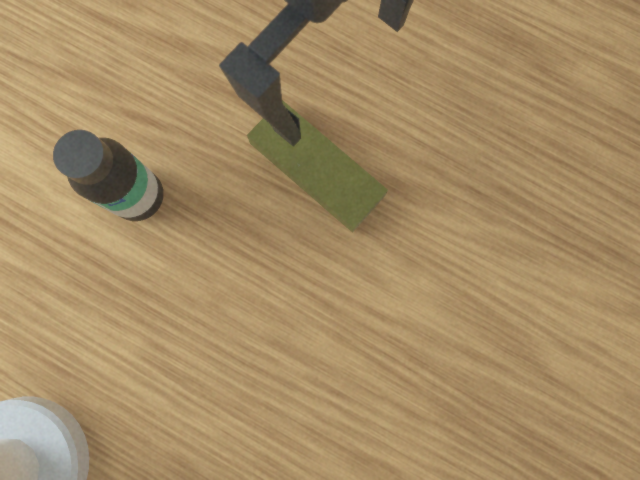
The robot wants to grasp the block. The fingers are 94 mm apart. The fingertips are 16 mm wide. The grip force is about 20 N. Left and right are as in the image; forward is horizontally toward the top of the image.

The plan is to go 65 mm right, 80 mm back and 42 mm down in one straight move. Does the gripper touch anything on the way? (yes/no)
no
